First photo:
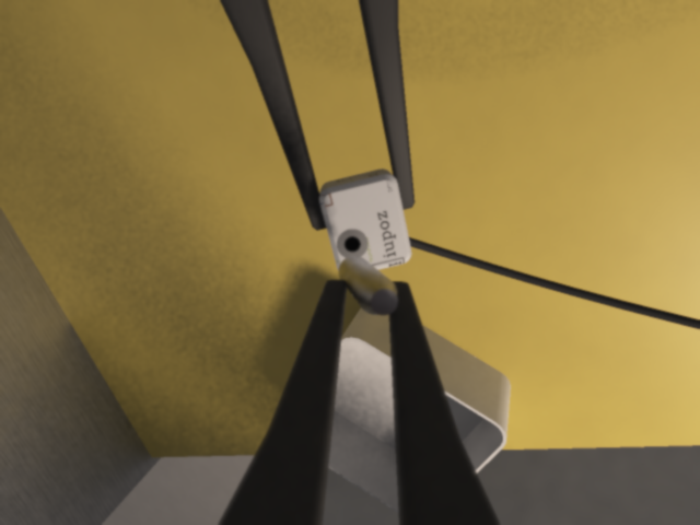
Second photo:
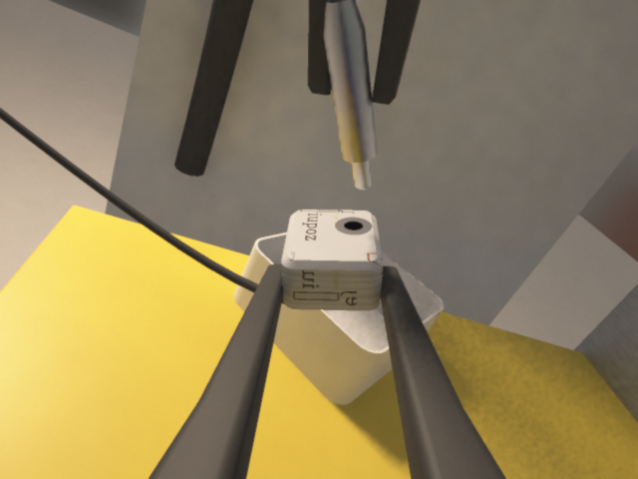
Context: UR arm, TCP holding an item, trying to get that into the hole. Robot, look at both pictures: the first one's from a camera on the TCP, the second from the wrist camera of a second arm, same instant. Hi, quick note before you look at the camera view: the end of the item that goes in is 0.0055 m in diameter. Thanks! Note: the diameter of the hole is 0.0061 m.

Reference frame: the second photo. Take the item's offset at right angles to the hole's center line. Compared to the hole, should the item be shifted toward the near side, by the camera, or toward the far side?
Toward the near side, 3.7 mm.

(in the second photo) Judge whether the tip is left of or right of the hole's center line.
Right

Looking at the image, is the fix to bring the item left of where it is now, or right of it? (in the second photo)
The fix is to bring it left.

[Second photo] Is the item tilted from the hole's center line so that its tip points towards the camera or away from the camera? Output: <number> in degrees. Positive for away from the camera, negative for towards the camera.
+8
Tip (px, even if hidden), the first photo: (348, 265)
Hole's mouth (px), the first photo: (352, 244)
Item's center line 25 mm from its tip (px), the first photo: (362, 280)
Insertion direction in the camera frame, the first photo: [-0.04, -0.32, 0.95]
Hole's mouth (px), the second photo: (353, 225)
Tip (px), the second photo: (363, 186)
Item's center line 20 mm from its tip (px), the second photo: (355, 125)
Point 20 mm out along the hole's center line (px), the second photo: (356, 165)
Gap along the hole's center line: 11.9 mm
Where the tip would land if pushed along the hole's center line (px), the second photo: (361, 220)
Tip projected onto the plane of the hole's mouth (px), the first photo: (347, 254)
